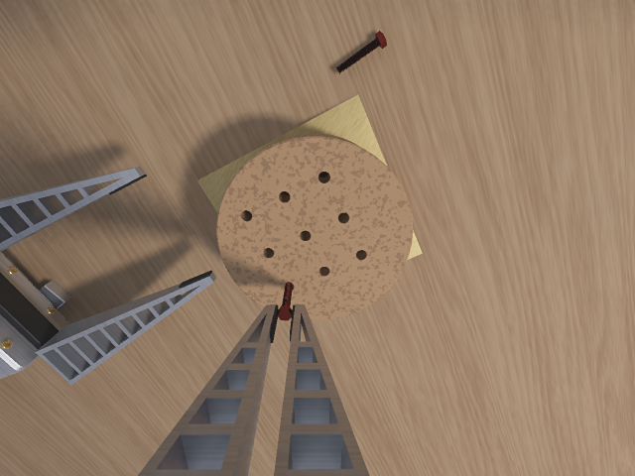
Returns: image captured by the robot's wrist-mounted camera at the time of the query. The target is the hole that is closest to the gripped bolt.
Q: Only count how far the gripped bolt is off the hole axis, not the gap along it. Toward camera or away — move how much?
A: 1.3 mm away from the camera.

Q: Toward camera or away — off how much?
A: 1.3 mm toward the camera.

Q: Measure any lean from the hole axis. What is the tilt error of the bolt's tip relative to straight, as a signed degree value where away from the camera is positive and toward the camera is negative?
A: -3°
